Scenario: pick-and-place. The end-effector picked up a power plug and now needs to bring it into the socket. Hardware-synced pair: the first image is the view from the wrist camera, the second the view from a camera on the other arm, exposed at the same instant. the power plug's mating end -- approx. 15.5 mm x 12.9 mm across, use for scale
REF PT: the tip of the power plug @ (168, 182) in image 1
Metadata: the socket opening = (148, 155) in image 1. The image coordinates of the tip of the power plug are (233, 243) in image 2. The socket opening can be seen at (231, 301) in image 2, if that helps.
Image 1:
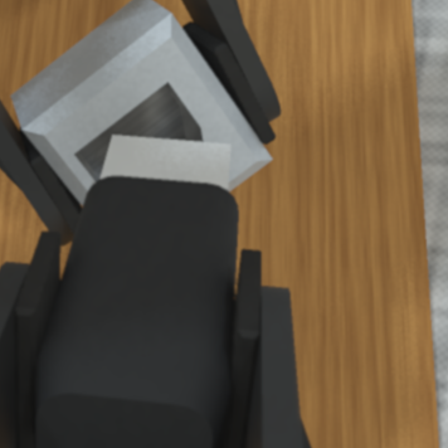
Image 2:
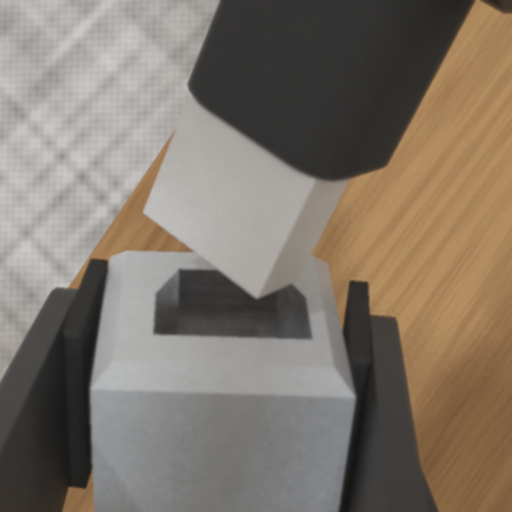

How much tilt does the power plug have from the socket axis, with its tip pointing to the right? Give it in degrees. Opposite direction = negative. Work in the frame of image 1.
15
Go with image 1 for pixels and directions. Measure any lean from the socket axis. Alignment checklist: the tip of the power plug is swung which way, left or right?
right
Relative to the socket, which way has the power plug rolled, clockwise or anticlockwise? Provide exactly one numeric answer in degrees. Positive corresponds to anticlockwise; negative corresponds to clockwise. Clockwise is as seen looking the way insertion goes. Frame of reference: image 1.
-38
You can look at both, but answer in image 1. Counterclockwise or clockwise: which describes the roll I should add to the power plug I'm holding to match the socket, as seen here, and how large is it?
Counterclockwise, 38°.
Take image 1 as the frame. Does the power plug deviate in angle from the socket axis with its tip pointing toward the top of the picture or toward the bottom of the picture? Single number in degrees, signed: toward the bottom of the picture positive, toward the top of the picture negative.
-11
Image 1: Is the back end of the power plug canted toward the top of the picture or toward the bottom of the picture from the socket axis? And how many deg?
Down, 11°
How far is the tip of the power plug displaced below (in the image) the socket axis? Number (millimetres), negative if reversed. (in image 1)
2
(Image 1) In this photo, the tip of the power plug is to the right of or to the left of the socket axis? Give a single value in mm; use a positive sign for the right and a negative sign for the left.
2
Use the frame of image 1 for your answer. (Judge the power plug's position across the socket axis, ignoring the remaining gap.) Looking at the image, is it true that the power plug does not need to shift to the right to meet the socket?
Yes
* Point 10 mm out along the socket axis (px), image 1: (162, 175)
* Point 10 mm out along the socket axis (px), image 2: (236, 216)
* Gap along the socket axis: 5 mm
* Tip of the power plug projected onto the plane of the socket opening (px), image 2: (230, 287)
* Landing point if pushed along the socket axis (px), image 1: (160, 171)
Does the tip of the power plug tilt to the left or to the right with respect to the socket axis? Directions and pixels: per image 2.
Left
